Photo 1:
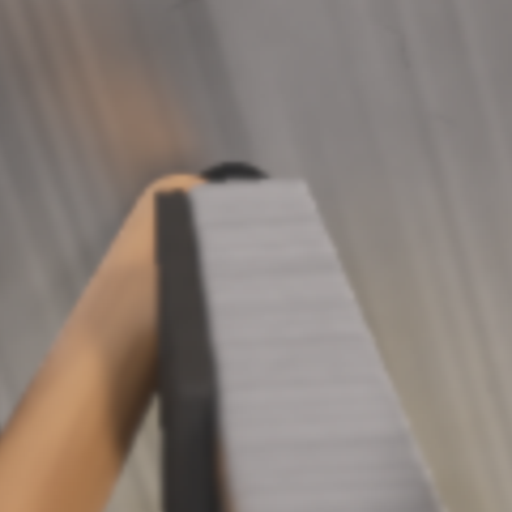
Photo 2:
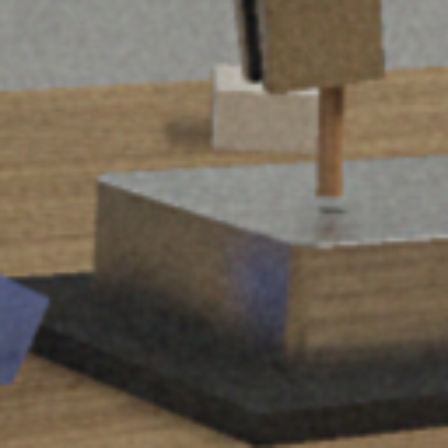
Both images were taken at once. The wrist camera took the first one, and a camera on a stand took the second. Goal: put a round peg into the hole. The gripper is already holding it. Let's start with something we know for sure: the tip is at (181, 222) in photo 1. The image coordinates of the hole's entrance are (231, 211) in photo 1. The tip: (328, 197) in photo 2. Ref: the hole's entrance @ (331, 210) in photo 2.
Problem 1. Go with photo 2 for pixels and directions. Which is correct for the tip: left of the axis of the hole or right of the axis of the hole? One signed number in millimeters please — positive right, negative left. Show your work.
Tip at (328, 197), hole at (331, 210)
Gap along the axis ≈ 1.7 mm
Pushed straight in, it lands at (328, 208)
Its miss has a component of 3.7 px left
Scale that way ≈ 6.2 px/mm
Offset = 3.7 / 6.2 = 0.6 mm
Answer: -0.6

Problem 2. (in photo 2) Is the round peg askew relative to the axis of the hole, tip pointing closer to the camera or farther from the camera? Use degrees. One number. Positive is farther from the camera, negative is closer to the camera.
-11

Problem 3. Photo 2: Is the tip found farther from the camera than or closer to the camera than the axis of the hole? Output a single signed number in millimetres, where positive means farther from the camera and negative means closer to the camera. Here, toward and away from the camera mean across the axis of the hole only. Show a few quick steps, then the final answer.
Photo 2: tip at (328, 197), hole at (331, 210)
Photo 1: tip at (181, 222), hole at (231, 211)
Let g be the gap along the axis, d the offset away from photo 2's camera, and s the offset to the right in photo 2
s ≈ -0.6 mm
In photo 2 it looks 2.1 mm out along the axis: 0.98 g + 0.18 d = 2.1
In photo 1 it looks -2.3 mm across the axis (right is positive): -0.86 d + 0.52 s = -2.3
Solving: g = 1.7 mm, d = 2.3 mm
Answer: 2.3
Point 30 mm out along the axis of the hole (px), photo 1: (294, 459)
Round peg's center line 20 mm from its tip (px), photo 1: (109, 360)
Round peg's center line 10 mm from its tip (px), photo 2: (330, 136)
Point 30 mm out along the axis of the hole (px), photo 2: (342, 26)
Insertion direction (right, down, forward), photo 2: [-0.07, 0.99, 0.15]
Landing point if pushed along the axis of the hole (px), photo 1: (179, 211)

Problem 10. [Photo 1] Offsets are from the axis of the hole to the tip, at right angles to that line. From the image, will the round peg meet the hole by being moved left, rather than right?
No
